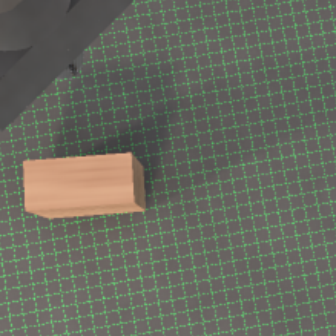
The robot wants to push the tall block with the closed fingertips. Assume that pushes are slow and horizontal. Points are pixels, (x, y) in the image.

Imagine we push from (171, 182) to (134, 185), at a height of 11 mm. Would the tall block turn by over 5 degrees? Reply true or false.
false
